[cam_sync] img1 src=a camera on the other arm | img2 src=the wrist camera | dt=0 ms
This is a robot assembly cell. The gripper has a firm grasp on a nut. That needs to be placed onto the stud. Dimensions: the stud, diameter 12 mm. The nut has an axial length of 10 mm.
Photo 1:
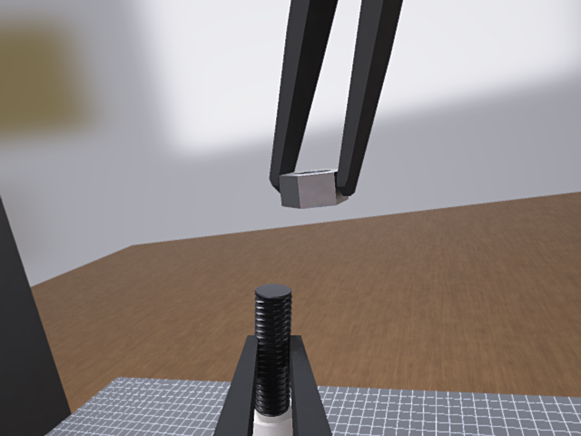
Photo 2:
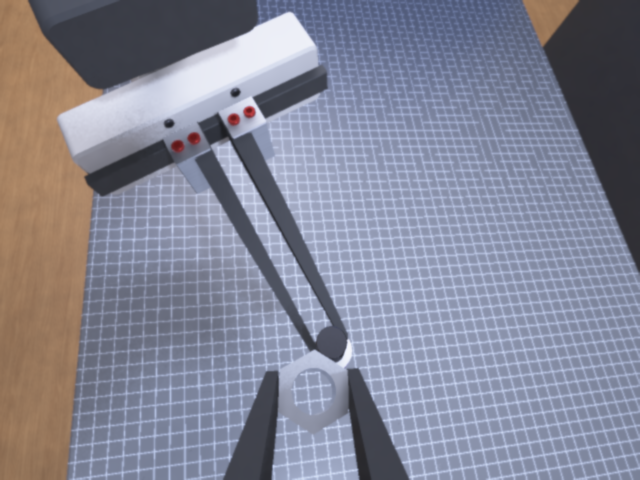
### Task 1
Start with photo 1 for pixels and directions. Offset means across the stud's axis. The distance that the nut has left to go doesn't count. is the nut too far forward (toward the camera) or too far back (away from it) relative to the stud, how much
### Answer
too far back, 12.7 mm
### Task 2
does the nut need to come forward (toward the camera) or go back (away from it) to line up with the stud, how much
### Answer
forward, 12.7 mm
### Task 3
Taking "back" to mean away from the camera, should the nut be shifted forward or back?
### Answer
forward
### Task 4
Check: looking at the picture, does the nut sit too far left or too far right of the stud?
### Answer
Too far right
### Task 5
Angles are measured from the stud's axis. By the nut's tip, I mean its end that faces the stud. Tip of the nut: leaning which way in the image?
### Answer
Right
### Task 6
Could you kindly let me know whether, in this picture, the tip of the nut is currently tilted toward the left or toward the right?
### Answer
The tip is tilted toward the right.
